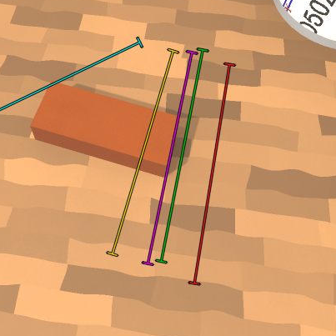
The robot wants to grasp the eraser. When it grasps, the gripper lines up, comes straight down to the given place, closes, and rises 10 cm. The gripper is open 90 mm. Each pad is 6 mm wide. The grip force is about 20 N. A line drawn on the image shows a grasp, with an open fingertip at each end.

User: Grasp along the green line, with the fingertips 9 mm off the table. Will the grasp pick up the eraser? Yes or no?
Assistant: No
